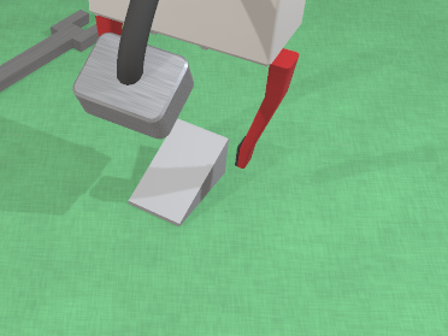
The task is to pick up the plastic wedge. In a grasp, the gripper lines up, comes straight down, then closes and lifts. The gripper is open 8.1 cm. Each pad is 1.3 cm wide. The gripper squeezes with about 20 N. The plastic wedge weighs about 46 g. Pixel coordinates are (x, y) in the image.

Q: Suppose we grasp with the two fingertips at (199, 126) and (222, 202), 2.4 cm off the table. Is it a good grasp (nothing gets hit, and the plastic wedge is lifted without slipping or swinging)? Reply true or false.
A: false
